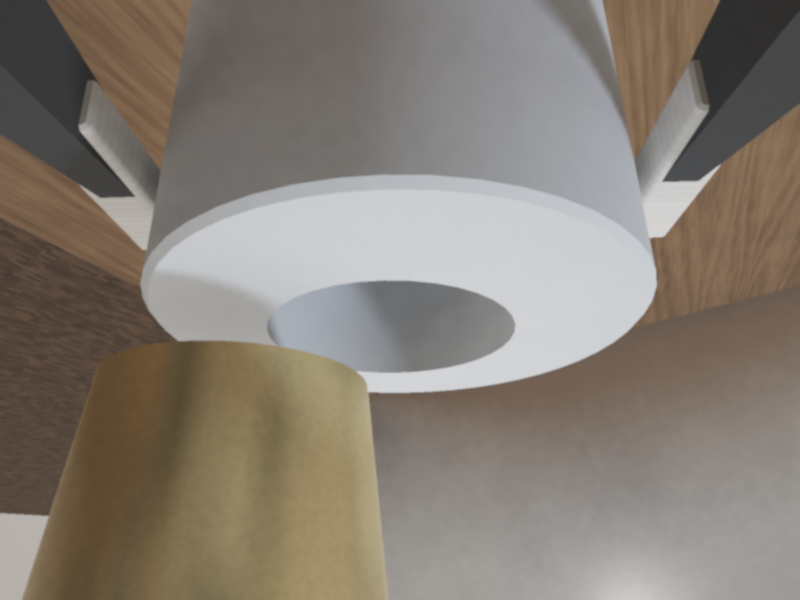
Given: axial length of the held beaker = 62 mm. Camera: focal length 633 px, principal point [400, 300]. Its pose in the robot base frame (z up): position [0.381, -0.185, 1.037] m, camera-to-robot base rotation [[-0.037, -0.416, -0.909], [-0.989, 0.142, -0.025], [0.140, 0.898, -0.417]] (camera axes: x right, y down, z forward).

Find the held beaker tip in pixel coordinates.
[238, 386]

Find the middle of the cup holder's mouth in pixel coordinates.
[391, 334]

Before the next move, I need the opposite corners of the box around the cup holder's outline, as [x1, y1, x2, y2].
[267, 280, 515, 372]

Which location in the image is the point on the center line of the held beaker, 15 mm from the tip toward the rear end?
[227, 495]

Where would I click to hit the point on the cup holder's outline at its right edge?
[510, 339]

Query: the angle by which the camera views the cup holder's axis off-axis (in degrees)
68

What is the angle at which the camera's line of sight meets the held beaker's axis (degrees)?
74

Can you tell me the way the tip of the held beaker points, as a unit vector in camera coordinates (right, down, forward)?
[-0.01, -0.91, 0.42]

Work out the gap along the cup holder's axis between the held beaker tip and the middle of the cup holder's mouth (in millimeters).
11

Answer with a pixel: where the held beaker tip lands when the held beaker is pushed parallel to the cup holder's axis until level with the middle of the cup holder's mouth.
[245, 318]

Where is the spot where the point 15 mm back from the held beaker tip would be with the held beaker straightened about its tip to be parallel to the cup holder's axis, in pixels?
[227, 495]

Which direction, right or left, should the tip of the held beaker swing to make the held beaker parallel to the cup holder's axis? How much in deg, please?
0°

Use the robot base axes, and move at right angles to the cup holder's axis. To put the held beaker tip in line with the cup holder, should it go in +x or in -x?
-x

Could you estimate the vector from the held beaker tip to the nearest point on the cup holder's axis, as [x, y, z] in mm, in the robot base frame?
[-7.7, -21.4, 2.8]

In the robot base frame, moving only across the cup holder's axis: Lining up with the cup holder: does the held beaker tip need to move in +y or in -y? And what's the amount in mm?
21 mm -y

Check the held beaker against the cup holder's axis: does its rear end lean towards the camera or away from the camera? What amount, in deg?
0°

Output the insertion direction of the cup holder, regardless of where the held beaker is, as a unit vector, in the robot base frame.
[0.00, -0.13, -0.99]

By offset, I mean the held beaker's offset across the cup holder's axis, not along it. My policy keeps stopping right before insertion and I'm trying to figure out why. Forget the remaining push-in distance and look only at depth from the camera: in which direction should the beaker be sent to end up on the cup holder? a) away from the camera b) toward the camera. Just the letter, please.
a

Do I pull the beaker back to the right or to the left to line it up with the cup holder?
right

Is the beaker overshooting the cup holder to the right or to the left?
left
